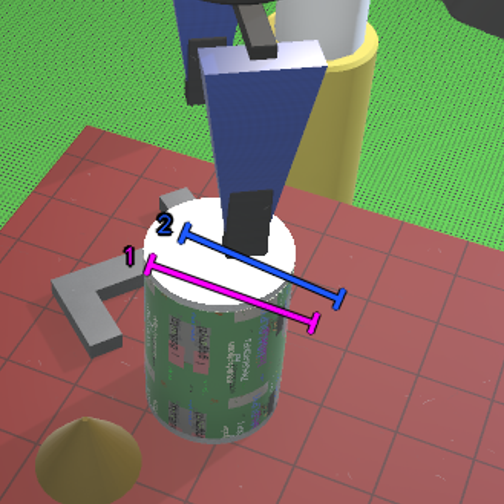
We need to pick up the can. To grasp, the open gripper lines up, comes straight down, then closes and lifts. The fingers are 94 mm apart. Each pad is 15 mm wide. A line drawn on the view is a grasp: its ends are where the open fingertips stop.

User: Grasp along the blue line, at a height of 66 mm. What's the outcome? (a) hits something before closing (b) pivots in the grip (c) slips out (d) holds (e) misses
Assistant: c
